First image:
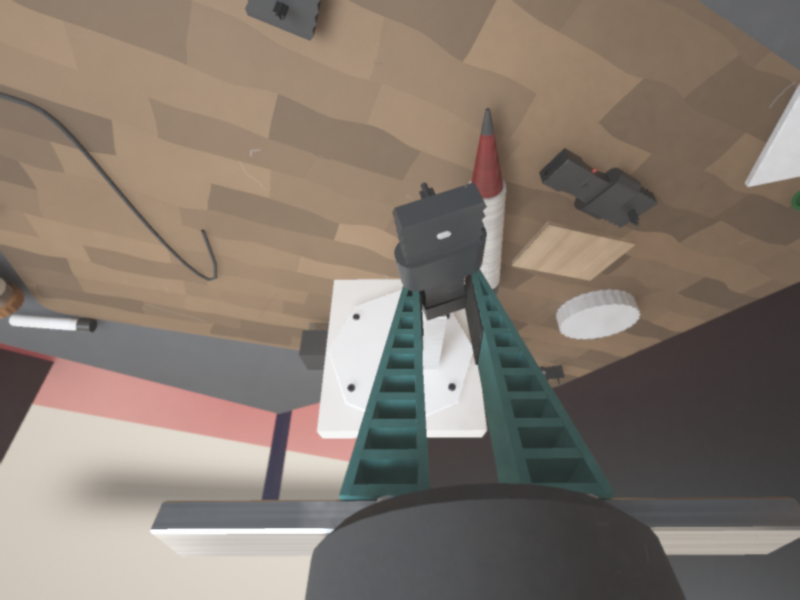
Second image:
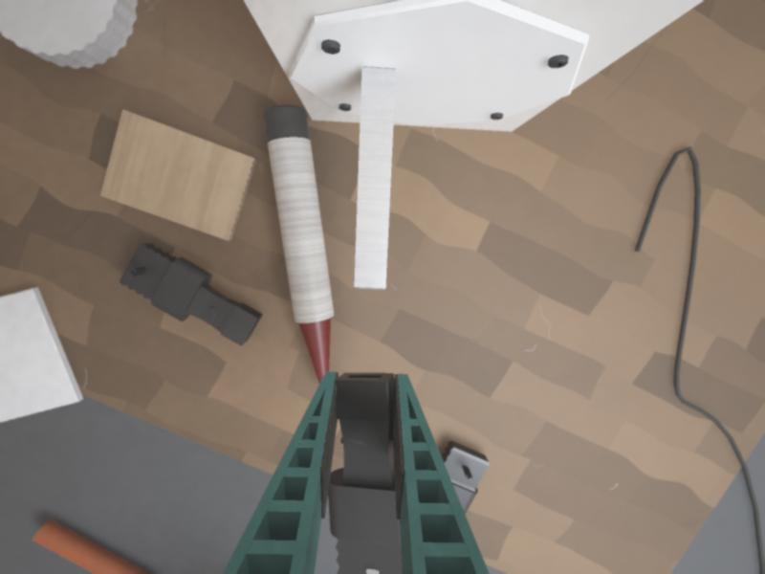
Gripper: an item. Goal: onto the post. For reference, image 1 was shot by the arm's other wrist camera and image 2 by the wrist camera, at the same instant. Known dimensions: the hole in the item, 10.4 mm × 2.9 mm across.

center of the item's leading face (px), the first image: (443, 304)
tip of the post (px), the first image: (436, 315)
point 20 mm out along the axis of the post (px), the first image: (439, 292)
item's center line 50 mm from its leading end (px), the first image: (439, 234)
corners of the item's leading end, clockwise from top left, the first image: (419, 301), (458, 288), (466, 308), (426, 321)
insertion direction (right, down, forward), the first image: [0.01, 0.55, 0.84]
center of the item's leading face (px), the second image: (364, 376)
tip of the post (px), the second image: (369, 288)
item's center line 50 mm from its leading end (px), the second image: (374, 545)
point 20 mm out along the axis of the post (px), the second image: (367, 350)
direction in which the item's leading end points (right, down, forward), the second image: [-0.06, -1.00, 0.00]
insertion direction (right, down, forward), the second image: [0.05, -0.99, -0.14]
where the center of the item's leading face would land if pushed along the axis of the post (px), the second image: (368, 294)
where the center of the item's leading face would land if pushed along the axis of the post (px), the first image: (438, 333)
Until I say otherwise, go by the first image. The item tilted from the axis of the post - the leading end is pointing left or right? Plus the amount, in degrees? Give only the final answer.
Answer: right, 4°
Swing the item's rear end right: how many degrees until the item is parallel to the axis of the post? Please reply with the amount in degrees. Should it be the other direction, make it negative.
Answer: +4
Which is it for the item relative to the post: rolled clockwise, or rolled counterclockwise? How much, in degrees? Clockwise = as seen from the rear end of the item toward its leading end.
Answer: counterclockwise, 16°
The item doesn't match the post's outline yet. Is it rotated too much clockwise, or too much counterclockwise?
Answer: It's rotated too much counterclockwise.
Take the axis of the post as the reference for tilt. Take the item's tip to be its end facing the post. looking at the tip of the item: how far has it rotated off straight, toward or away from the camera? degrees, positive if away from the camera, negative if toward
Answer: +9°
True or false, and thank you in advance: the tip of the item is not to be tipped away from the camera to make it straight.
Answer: True
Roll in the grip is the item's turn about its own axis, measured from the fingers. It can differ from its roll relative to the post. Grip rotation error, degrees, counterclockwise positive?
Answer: +17°
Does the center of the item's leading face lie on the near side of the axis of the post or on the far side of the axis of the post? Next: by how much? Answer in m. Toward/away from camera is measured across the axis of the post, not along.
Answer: near side, 0.0087 m
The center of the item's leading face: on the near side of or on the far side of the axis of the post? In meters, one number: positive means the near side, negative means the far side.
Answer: +0.0087
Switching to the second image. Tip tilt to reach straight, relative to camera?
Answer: 8° toward the camera.
